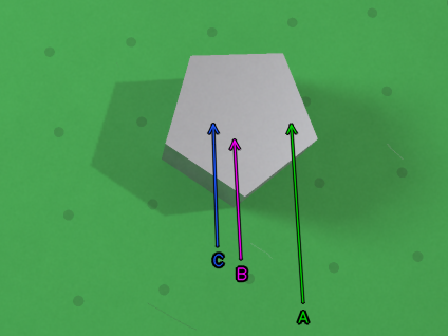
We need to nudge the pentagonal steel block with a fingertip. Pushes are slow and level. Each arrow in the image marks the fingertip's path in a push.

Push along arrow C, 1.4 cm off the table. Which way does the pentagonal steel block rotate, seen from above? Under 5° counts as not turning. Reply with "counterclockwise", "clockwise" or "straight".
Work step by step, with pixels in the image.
The push goes from (217, 246) to (213, 124).
In the image, it goes mostly up.
The center of mass is at (235, 126).
The push's line passes left of the center of mass.
Pushing up, left of the center of mass, turns it clockwise.
Answer: clockwise
